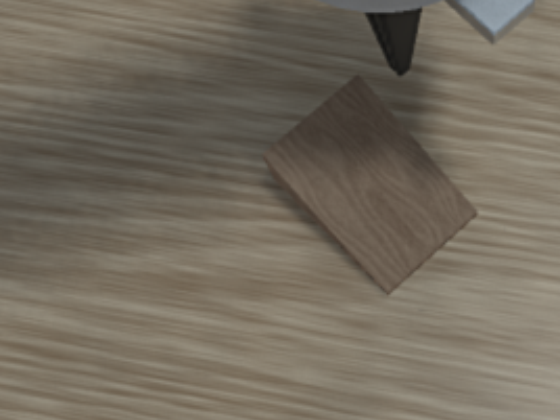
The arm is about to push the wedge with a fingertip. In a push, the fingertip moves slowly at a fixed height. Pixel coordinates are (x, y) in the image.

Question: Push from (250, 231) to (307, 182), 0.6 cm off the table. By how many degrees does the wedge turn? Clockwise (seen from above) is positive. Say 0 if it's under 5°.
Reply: 10
